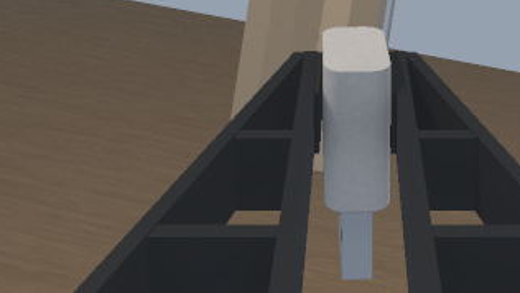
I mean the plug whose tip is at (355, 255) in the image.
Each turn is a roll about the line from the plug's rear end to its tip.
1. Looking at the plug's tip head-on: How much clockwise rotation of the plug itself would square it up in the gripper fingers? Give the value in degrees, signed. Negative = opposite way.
-3
